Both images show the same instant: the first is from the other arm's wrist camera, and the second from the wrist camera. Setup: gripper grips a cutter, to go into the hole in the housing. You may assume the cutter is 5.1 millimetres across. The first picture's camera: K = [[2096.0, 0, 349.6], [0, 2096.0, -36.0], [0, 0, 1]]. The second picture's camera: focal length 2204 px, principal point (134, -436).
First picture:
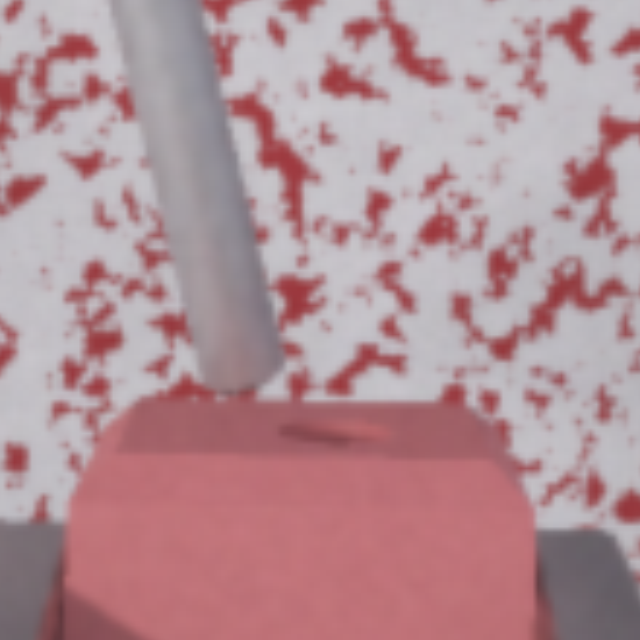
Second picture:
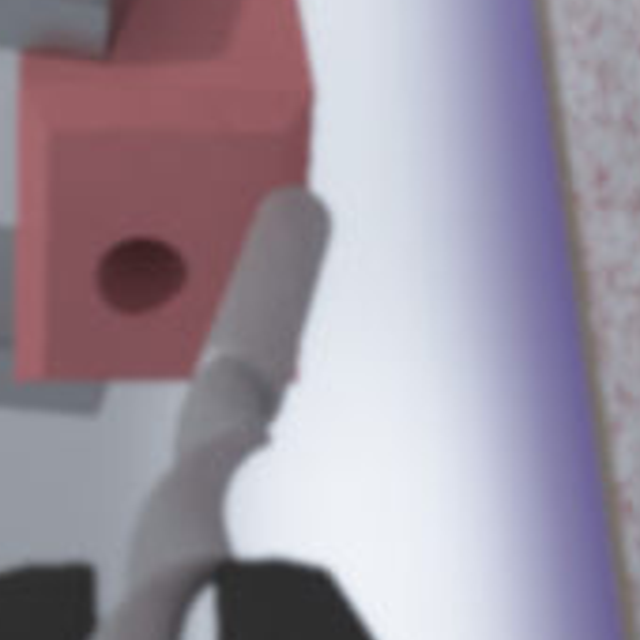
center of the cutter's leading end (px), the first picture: (245, 379)
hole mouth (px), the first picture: (335, 431)
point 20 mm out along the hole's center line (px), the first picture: (343, 61)
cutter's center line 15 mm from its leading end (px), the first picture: (187, 138)
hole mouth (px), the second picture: (141, 277)
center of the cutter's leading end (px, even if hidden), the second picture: (295, 221)
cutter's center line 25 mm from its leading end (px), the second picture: (242, 377)
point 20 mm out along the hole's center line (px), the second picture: (150, 484)
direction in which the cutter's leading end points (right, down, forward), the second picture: [0.19, -0.05, 0.98]
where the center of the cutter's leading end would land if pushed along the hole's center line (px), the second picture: (294, 212)
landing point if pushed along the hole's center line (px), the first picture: (245, 396)
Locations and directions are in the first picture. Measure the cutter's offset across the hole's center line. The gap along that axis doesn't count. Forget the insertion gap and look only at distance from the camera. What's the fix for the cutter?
Move it toward the camera.
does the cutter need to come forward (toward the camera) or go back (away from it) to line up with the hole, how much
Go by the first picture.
forward, 10.1 mm
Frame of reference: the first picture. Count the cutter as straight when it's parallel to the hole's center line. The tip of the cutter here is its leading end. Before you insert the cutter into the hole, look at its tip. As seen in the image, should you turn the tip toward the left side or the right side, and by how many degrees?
The left side, 13.8 degrees
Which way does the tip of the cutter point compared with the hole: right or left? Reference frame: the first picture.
Right
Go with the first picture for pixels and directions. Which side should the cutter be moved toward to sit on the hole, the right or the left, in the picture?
right
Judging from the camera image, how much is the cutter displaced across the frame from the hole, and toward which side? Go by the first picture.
5.1 mm toward the left
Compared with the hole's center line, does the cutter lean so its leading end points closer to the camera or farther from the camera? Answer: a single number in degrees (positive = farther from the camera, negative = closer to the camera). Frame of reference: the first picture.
+12.7
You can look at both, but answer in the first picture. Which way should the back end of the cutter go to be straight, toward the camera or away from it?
Away from the camera, by 12.7°.
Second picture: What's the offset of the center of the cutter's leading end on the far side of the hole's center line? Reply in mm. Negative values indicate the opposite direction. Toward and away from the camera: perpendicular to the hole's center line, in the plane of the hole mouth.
-3.9
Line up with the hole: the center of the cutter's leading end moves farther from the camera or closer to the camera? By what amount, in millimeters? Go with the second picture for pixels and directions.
3.9 mm farther
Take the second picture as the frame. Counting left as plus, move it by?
10.6 mm
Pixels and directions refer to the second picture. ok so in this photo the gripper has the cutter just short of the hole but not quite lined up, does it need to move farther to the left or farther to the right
farther to the left
